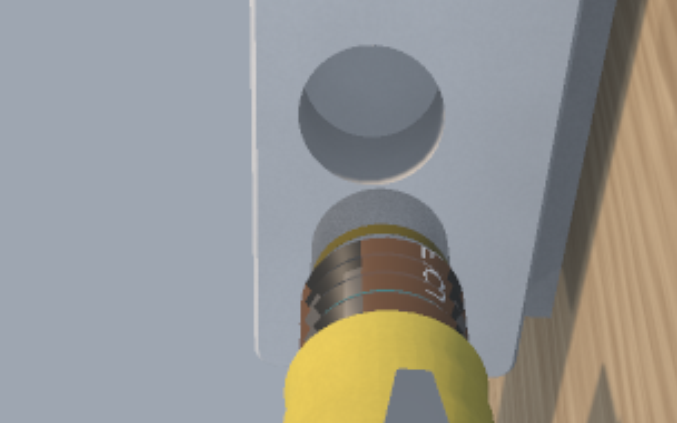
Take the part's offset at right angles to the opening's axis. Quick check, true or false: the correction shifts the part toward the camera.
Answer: True
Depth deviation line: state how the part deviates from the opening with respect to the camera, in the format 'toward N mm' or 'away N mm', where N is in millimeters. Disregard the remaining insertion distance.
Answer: away 8.3 mm
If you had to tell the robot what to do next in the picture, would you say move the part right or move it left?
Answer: I'd say move it left.
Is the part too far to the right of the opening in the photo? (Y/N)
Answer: Y
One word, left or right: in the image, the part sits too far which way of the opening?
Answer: right
